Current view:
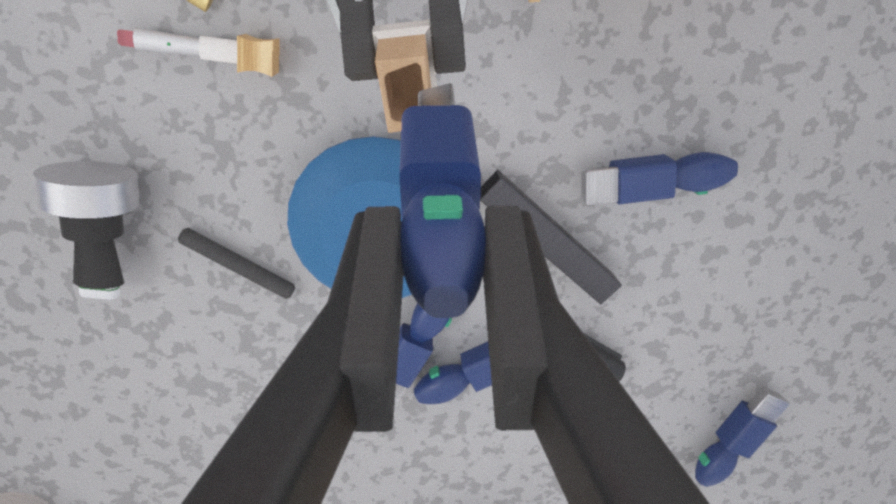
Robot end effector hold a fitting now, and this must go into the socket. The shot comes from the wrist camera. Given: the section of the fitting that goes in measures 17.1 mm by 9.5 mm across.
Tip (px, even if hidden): (435, 112)
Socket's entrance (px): (406, 96)
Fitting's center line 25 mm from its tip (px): (438, 160)
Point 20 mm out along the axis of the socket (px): (404, 133)
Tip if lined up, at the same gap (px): (406, 98)
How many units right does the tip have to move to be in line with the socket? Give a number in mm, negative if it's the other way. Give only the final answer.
-8.0
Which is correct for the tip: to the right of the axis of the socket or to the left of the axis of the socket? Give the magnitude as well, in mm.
8.0 mm right
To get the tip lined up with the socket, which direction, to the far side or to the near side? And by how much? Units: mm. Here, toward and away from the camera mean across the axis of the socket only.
4.1 mm to the near side
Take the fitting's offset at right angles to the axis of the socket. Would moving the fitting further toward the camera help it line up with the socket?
Yes
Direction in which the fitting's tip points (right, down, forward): [-0.04, -0.65, 0.76]
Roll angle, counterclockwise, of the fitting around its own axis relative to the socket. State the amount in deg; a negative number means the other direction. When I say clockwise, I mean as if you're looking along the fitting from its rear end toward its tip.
-5.6
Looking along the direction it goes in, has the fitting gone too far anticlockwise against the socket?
No
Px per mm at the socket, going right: 3.8
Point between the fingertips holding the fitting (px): (443, 239)
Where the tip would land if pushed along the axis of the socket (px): (435, 110)
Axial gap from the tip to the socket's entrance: 0.9 mm
